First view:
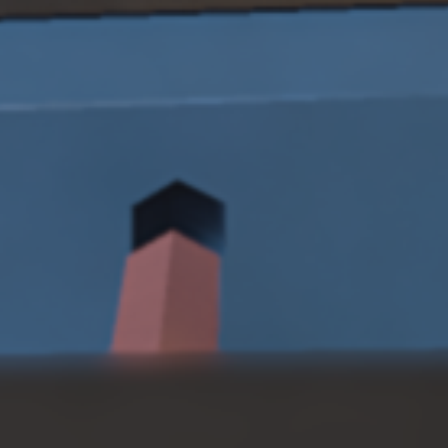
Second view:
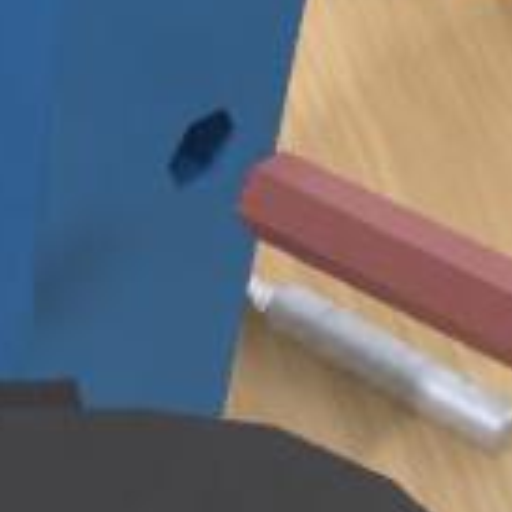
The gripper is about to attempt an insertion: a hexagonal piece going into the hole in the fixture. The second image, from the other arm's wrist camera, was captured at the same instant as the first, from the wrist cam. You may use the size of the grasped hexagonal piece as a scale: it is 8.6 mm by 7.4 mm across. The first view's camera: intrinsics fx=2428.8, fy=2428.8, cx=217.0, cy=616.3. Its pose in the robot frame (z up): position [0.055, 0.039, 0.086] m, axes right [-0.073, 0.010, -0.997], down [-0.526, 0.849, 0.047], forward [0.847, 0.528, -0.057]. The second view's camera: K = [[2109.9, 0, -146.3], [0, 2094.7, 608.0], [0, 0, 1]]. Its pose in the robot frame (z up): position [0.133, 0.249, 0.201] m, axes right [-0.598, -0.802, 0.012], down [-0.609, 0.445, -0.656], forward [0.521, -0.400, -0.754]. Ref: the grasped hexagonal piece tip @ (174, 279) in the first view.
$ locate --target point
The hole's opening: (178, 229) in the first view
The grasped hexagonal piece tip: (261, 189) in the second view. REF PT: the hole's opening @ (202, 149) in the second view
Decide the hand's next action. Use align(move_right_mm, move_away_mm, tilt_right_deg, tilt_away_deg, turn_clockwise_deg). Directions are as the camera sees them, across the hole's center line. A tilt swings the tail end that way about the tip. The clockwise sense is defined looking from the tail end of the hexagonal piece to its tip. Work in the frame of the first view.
align(1.0, -0.6, 4, 7, 0)
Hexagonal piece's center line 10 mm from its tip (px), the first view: (169, 319)
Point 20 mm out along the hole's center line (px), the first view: (194, 330)
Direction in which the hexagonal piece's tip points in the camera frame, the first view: [0.02, -0.44, 0.90]
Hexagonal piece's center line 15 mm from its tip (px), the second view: (389, 253)
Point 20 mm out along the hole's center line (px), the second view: (350, 256)
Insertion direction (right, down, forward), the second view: [-0.60, -0.61, 0.52]
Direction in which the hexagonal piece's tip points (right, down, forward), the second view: [-0.68, -0.50, 0.54]
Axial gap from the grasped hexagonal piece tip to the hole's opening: 8.7 mm
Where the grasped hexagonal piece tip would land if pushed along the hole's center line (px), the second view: (198, 144)
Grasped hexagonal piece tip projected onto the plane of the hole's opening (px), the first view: (168, 237)
